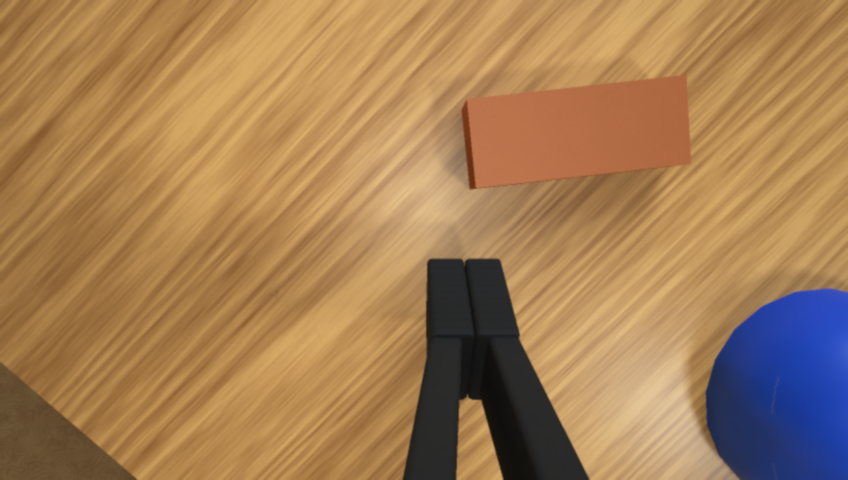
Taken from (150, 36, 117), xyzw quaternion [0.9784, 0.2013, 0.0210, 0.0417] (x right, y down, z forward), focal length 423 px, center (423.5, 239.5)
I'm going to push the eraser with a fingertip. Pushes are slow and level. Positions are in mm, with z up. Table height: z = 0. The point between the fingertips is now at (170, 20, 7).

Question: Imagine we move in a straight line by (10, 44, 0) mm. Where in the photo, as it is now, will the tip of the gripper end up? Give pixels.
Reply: (564, 150)

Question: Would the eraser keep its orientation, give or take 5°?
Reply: No.
